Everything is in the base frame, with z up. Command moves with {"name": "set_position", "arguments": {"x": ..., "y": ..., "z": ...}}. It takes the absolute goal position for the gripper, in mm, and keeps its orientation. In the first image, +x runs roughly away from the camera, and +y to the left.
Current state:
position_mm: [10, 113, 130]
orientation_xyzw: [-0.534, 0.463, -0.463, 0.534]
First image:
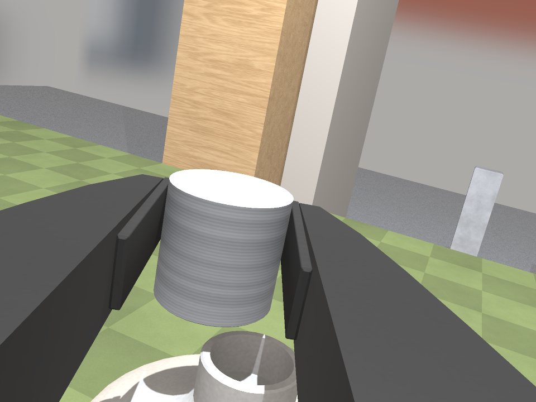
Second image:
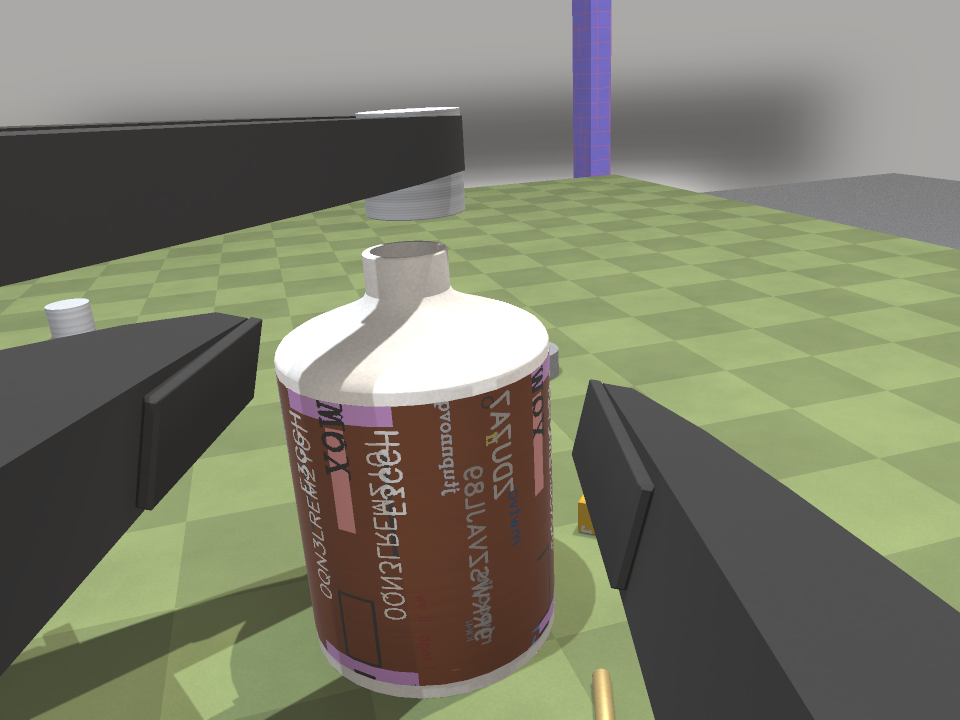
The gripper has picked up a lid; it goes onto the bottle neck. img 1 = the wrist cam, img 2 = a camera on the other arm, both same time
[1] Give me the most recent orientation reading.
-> [-0.534, 0.463, -0.463, 0.534]
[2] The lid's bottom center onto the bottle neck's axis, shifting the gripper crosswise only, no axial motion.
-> {"name": "set_position", "arguments": {"x": 1, "y": 101, "z": 130}}
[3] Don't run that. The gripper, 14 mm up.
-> {"name": "set_position", "arguments": {"x": 10, "y": 113, "z": 144}}
